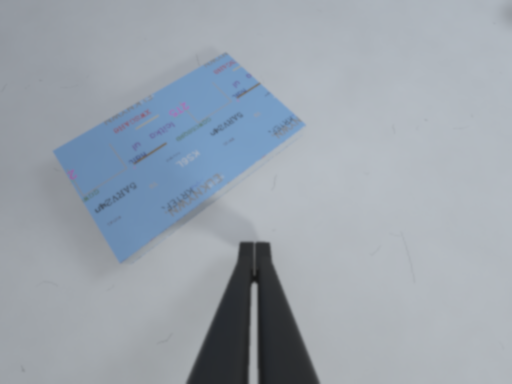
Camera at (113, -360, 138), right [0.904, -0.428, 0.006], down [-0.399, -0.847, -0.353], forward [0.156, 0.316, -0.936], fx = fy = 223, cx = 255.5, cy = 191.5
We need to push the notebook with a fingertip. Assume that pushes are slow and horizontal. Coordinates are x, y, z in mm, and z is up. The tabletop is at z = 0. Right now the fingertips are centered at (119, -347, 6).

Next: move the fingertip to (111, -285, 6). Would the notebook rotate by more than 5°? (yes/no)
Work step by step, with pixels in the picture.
The push goes from (254, 248) to (202, 167).
In the picture, it goes mostly up.
The center of mass is at (185, 142).
The push's line passes through the center of mass.
Pushing up, through the center of mass, slides it with almost no turn.
Answer: no

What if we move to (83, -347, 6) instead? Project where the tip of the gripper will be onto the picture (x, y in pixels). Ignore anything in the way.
(194, 277)
